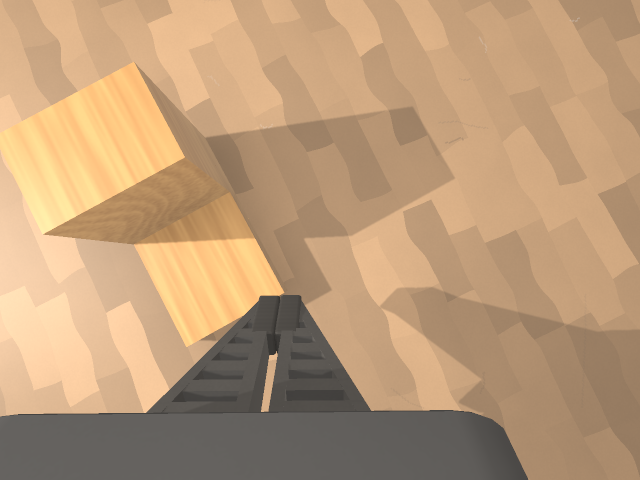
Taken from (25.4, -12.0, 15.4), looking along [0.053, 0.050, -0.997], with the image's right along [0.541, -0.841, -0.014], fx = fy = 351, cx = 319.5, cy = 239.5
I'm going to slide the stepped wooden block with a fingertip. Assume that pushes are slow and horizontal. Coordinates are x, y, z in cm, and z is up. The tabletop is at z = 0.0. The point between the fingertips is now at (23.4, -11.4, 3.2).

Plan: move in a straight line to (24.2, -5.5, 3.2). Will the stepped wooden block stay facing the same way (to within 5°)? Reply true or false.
true

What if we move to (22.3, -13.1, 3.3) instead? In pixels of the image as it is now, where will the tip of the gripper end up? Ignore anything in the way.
(304, 360)

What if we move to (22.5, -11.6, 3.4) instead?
(269, 332)

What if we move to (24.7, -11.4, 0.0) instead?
(306, 272)
